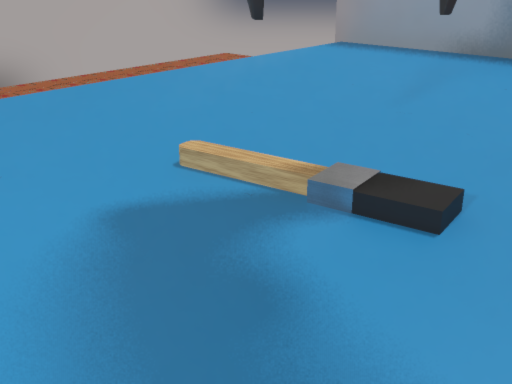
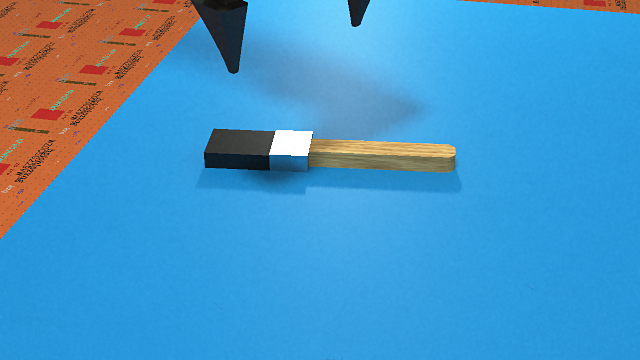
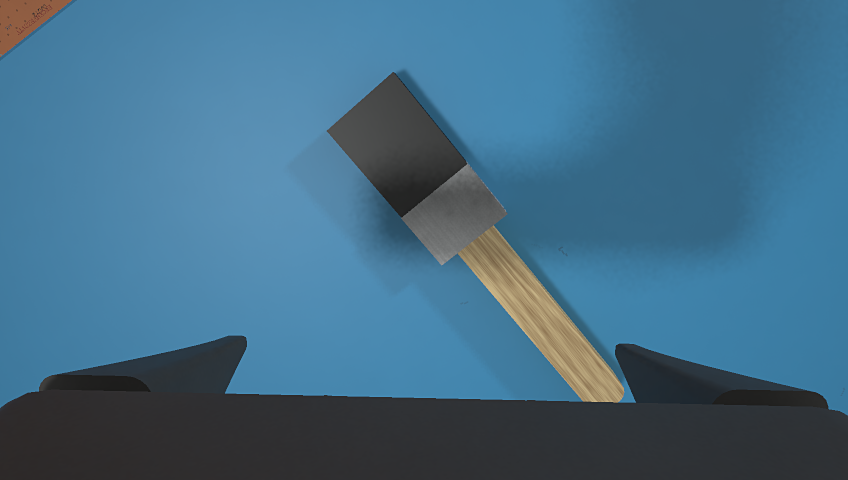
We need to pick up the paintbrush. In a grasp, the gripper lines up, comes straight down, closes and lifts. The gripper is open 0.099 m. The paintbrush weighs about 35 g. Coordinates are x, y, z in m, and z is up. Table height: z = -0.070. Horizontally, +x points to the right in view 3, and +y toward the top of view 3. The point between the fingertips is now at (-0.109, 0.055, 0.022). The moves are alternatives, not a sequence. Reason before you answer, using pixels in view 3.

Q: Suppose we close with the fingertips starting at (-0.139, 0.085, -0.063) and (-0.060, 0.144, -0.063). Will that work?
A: Open fingertips: (356, 183) and (562, 28)
Their height above the table: 0.007 m
Way in: clear.
The fingers overlap it by 0.005 m from their tips.
Width at the pads: 0.034 m
Once gripped, the pads press on it about 10° from head-on.
Weight: about 35 g
Center of mass: (476, 240), 0.049 m horizontally from the middle of where it's gripped
The pads can hold that.
Answer: Yes

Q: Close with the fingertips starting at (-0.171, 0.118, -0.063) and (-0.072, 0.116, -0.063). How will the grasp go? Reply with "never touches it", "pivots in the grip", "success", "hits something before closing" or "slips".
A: Open fingertips: (272, 100) and (525, 104)
Their height above the table: 0.007 m
Way in: clear.
The fingers overlap it by 0.005 m from their tips.
They meet a corner or a slope.
That's too steep for friction to hold.
Answer: slips

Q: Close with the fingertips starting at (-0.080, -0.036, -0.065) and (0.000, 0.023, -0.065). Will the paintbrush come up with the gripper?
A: Open fingertips: (492, 437) and (679, 323)
Their height above the table: 0.005 m
Way in: clear.
The fingers overlap it by 0.007 m from their tips.
Width at the pads: 0.017 m
Once gripped, the pads press on it head-on.
Weight: about 35 g
Center of mass: (476, 240), 0.084 m horizontally from the middle of where it's gripped
The pads can hold that.
Answer: Yes.

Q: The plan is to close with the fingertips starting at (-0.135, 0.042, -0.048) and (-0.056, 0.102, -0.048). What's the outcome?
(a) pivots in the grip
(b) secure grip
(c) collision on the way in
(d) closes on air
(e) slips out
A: Open fingertips: (365, 294) and (572, 144)
Their height above the table: 0.022 m
Way in: clear.
Between the pads: nothing. They close 0.009 m short of it.
Answer: d
